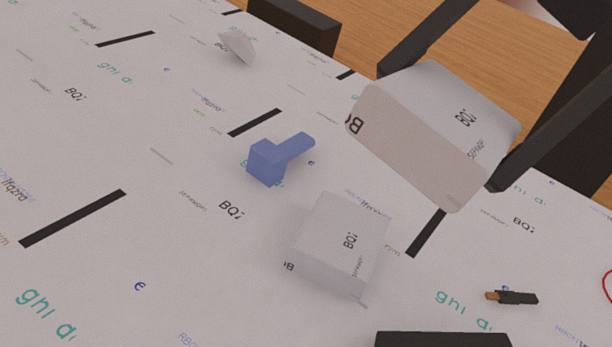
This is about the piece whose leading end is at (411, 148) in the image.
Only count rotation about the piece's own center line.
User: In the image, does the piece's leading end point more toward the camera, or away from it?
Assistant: toward
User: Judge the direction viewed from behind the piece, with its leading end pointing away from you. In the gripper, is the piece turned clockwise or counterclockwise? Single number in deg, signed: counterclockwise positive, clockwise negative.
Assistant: -8
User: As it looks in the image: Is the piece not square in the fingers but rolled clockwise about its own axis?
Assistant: no
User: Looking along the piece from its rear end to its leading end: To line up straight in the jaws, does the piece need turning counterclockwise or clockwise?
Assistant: counterclockwise
